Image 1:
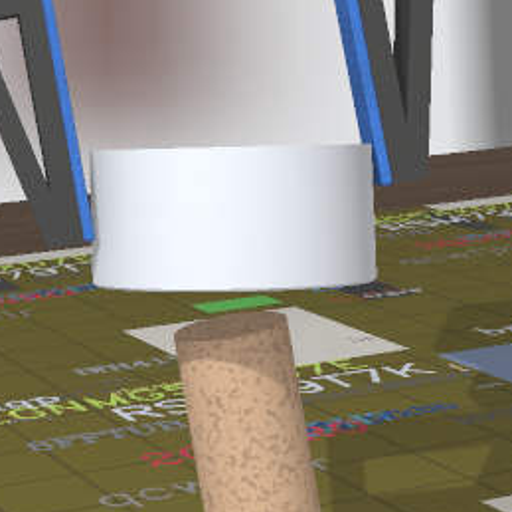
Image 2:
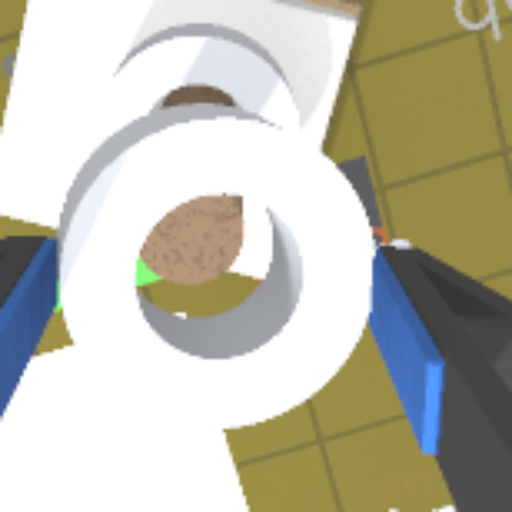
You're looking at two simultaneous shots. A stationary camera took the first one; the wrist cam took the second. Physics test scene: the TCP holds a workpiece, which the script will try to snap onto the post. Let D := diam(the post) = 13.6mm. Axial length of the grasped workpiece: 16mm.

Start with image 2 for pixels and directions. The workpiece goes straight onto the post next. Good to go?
No. Swing the workpiece's rear end 8.7° left and 6.3° away from the camera, pivoting on its leading end. Then push it straight on.

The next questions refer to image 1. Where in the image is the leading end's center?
(233,282)

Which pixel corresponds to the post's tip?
(230,326)

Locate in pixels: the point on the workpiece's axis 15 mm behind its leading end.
(229,154)

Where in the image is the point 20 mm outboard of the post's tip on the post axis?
(200,159)

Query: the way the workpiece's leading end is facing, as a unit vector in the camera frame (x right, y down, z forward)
[0.02, 0.99, -0.10]

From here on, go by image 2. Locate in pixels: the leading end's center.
(198,244)

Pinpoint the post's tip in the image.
(188,232)

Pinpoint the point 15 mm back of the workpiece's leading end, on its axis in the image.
(218,275)

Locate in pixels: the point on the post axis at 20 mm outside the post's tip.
(182,289)

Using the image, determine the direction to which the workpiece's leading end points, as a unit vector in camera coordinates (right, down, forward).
[-0.09, -0.19, 0.98]

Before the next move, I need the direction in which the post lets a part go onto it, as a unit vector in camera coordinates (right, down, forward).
[0.06, -0.28, 0.96]

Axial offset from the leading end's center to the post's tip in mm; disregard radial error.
5 mm

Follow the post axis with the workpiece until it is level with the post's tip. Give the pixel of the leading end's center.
(199,232)

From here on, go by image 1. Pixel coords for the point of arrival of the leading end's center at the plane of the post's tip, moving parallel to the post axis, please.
(241,323)
